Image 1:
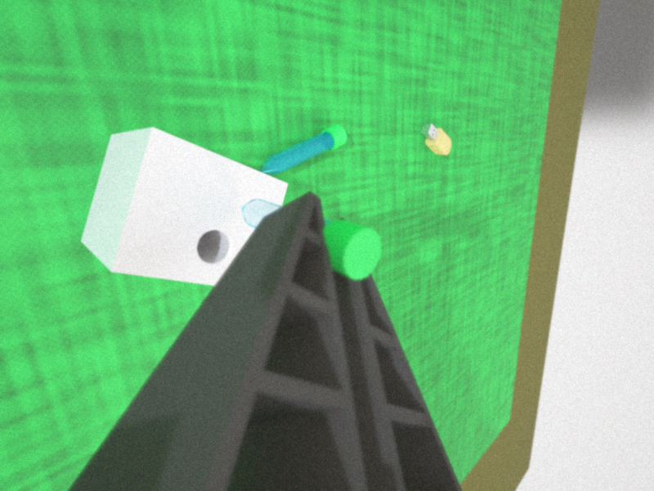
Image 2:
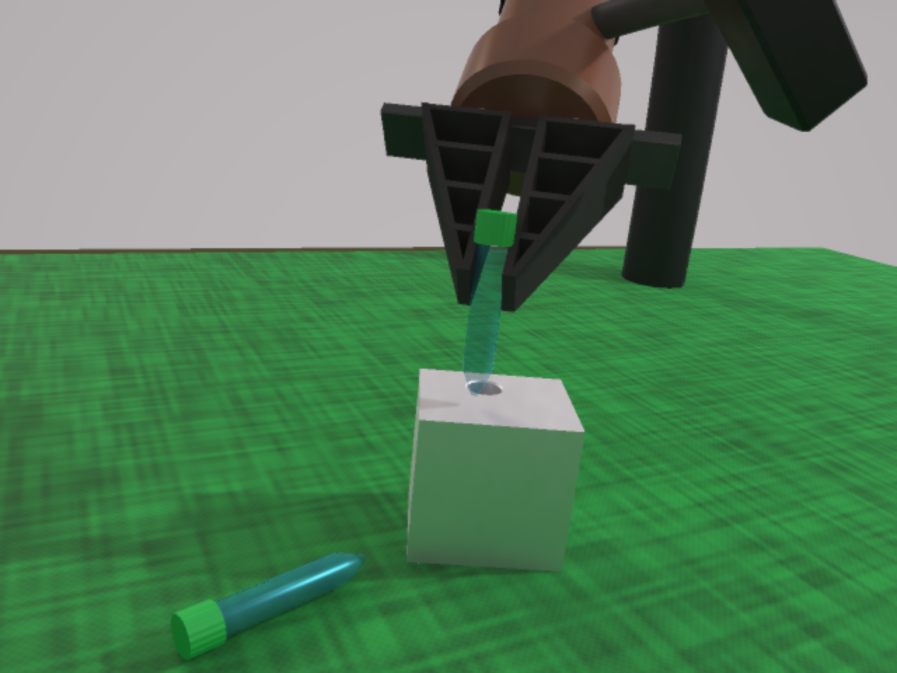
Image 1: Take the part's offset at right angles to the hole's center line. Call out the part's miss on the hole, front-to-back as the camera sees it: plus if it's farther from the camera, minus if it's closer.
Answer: +4.3 mm
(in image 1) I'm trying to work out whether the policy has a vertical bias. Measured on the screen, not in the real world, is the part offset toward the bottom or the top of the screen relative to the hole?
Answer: Top
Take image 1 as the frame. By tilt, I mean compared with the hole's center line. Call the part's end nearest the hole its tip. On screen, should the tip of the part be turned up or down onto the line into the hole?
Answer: down
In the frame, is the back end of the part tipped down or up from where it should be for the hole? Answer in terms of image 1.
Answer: down
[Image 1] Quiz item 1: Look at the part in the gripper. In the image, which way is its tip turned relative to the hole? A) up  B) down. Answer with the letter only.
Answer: A
